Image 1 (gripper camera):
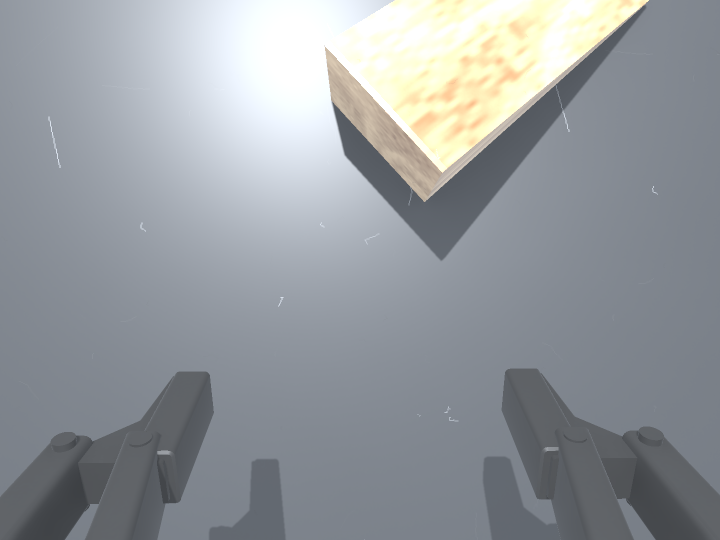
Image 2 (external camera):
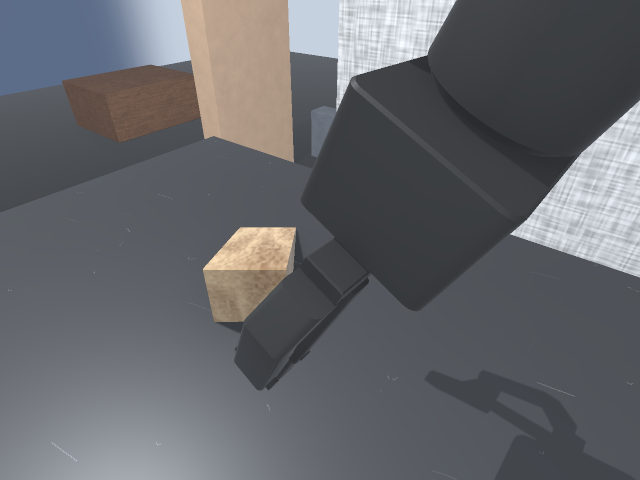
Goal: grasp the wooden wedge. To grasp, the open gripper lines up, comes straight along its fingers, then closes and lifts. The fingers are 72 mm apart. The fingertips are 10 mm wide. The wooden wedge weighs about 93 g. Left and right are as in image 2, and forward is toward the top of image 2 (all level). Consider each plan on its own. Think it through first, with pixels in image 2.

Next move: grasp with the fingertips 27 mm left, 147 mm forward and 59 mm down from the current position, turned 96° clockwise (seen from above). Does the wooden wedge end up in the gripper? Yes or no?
Open fingertips: (273, 219) and (326, 254)
Their height above the table: 13 mm
Way in: clear.
The fingers overlap it by 5 mm from their tips.
They meet a corner or a slope.
That's too steep for friction to hold.
Answer: No

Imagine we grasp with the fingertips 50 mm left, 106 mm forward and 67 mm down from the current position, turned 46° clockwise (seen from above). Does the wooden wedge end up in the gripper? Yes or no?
Open fingertips: (221, 274) and (312, 271)
Their height above the table: 5 mm
Way in: clear.
The fingers overlap it by 39 mm from their tips.
Width at the pads: 52 mm
Once gripped, the pads press on it head-on.
Weight: about 93 g
Center of mass: (256, 267)
The pads can hold that.
Answer: Yes

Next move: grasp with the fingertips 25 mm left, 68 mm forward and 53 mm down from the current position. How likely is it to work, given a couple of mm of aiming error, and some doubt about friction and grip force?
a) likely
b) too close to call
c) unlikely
Open fingertips: (256, 322) and (328, 268)
Their height above the table: 19 mm
Way in: clear.
The fingers overlap it by 12 mm from their tips.
They only catch its edge, so the first finger pushes it aside.
Answer: c

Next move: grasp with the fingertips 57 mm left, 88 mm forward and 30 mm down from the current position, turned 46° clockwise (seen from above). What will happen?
Open fingertips: (197, 249) and (301, 246)
Their height above the table: 43 mm
Way in: clear.
Between the pads: nothing. They close 3 mm to the side of it.
Answer: The fingers miss it, and close on air.

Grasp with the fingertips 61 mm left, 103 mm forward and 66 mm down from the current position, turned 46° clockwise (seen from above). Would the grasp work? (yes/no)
Open fingertips: (205, 275) and (297, 272)
Their height above the table: 7 mm
Way in: clear.
The fingers overlap it by 38 mm from their tips.
Width at the pads: 52 mm
Once gripped, the pads press on it head-on.
Weight: about 93 g
Center of mass: (256, 267)
The pads can hold that.
Answer: yes
